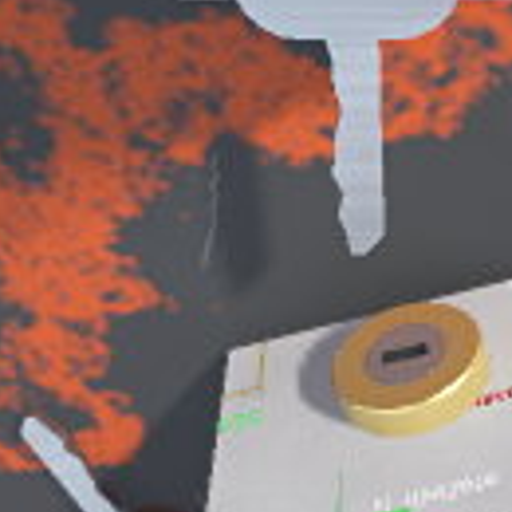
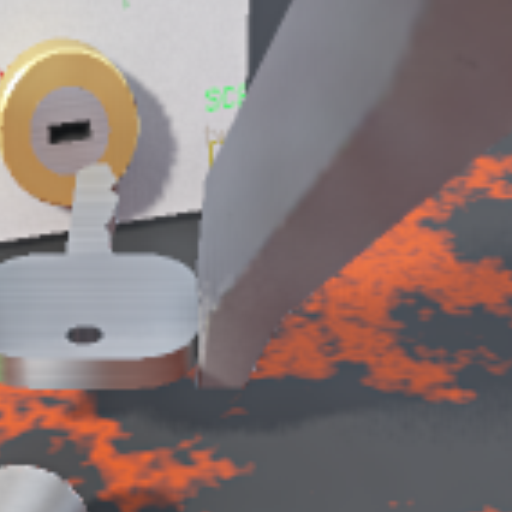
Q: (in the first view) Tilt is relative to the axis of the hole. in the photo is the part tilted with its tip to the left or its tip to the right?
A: left
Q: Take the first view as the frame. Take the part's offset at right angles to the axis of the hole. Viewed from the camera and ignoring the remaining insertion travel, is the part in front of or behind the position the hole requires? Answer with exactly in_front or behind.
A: in_front
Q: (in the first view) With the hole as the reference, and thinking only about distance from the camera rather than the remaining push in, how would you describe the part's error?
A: Closer to the camera than the target
